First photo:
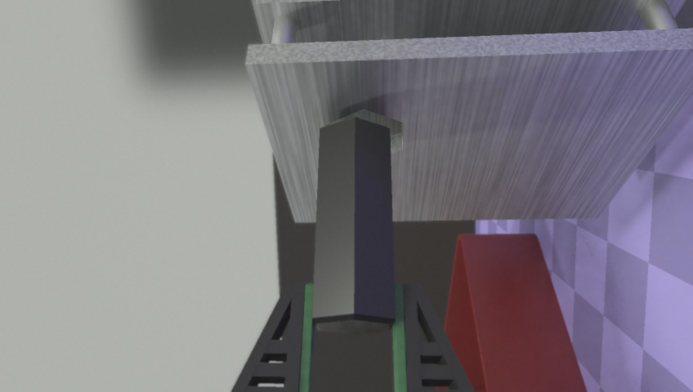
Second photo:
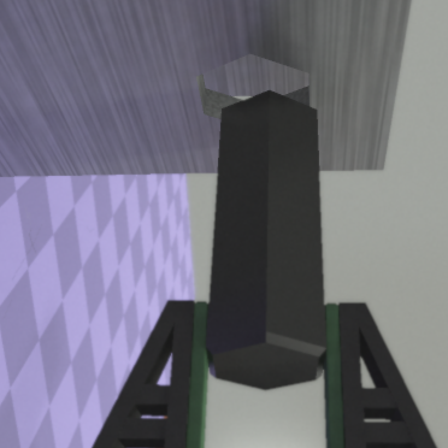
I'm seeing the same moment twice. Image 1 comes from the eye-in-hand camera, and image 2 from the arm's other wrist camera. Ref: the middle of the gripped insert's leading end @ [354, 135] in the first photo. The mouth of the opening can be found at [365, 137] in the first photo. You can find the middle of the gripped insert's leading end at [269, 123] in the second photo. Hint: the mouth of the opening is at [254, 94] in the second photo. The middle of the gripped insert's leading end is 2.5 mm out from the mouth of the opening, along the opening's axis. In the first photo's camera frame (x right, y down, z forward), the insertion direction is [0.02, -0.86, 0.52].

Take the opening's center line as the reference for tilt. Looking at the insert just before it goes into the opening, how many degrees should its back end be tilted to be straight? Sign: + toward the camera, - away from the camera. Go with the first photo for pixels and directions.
+7°
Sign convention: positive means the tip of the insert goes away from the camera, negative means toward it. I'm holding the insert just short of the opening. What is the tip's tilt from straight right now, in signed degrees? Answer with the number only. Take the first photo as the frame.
-7
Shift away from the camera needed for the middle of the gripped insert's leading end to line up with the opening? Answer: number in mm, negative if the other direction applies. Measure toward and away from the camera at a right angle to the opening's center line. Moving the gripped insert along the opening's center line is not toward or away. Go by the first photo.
4.1
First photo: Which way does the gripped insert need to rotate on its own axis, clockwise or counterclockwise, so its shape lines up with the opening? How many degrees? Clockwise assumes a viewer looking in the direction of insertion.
counterclockwise, 3°
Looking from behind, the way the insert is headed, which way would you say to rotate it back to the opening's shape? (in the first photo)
Counterclockwise.
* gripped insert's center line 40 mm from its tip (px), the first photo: [353, 320]
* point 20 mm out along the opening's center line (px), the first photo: [365, 214]
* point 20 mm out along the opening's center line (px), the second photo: [252, 206]
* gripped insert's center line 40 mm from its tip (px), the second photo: [265, 358]
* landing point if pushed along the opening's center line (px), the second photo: [269, 110]
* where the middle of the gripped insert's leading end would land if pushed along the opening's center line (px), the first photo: [354, 126]
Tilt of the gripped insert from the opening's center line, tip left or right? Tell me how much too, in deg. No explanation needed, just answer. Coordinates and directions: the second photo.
0°
